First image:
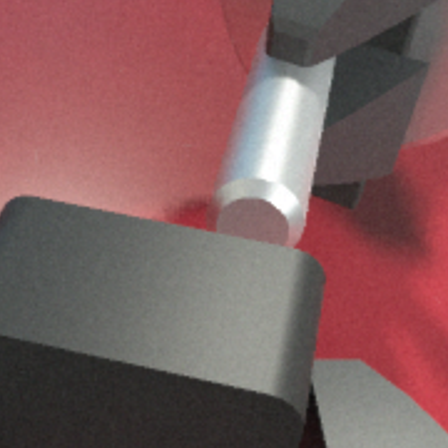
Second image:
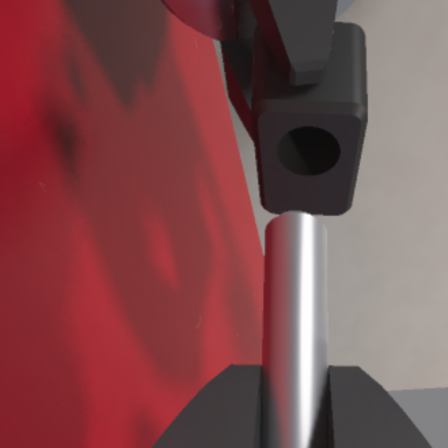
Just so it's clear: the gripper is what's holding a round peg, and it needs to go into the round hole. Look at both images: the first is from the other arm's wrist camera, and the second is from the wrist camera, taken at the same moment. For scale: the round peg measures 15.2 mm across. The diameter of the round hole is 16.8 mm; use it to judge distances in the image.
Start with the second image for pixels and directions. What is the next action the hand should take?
Move the round peg 3.1 mm right and 3.4 mm to the far side. Then slide it straight in.
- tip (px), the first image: (252, 229)
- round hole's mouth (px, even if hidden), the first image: (204, 313)
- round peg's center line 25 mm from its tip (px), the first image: (274, 141)
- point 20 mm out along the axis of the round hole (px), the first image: (229, 223)
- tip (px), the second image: (296, 225)
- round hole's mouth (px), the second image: (308, 152)
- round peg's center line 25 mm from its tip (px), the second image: (295, 320)
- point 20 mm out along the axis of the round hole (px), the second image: (308, 220)
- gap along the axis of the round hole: 24.0 mm
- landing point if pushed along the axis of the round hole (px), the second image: (296, 142)
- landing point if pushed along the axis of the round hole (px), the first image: (225, 335)
